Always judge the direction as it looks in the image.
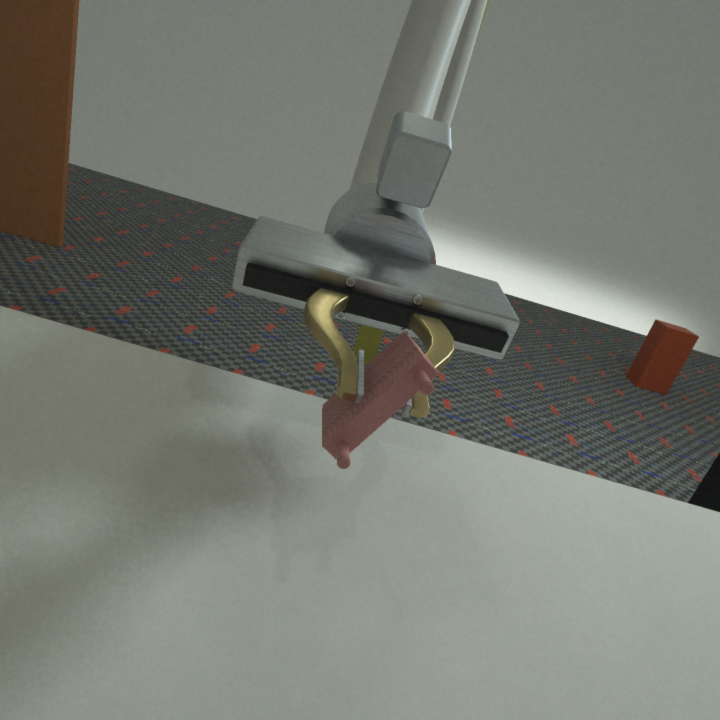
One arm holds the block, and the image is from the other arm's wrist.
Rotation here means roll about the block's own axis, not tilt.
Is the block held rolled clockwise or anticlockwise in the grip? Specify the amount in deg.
Clockwise, 32 degrees

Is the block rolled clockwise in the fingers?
Yes
